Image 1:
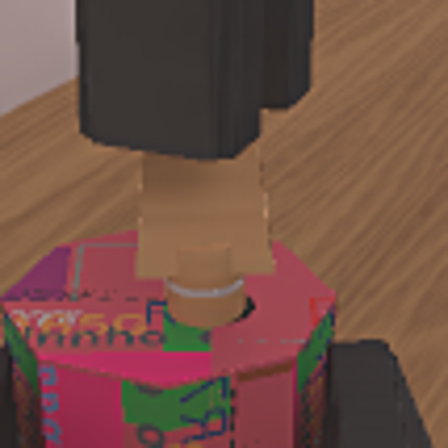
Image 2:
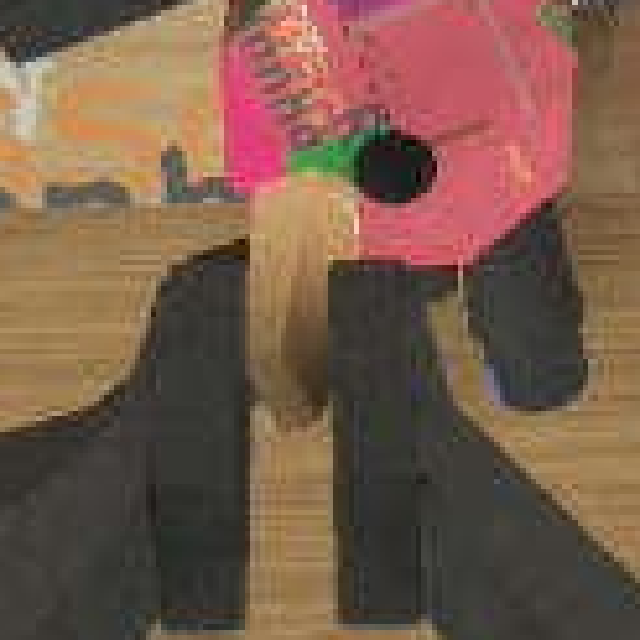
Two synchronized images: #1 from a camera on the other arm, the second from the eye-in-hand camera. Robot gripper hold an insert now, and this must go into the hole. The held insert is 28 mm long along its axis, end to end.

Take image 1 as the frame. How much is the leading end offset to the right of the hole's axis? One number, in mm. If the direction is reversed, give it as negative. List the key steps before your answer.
Leading end at (206, 307), hole at (215, 305)
Gap along the axis ≈ 3.5 mm
Pushed straight in, it lands at (206, 340)
Its miss has a component of 9.0 px left
Scale that way ≈ 10.49 px/mm
Offset = 9.0 / 10.49 = 0.9 mm
Answer: -0.9
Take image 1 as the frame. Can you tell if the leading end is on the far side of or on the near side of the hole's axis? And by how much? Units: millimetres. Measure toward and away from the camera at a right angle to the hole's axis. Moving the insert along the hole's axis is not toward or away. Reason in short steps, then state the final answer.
Image 1: leading end at (206, 307), hole at (215, 305)
Image 2: leading end at (320, 205), hole at (394, 168)
Let g be the gap along the axis, d the offset away from image 1's camera, and s the offset to the right in image 1
s ≈ -0.9 mm
In image 1 it looks -0.1 mm out along the axis: 0.88 g + 0.48 d = -0.1
In image 2 it looks -6.4 mm across the axis (right is positive): 0.92 d + 0.4 s = -6.4
Solving: g = 3.5 mm, d = -6.6 mm
Answer: Near side, 6.6 mm
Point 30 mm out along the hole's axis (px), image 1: (213, 5)
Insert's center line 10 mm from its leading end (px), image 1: (203, 212)
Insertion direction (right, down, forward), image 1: [0.01, 0.86, 0.51]
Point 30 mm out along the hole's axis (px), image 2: (389, 363)
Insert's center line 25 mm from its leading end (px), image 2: (285, 369)
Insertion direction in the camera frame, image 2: [0.04, -0.58, 0.81]
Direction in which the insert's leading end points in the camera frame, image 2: [0.11, -0.58, 0.81]
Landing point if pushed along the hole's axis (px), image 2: (322, 184)
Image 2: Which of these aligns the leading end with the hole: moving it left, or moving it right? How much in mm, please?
Right, 6.3 mm
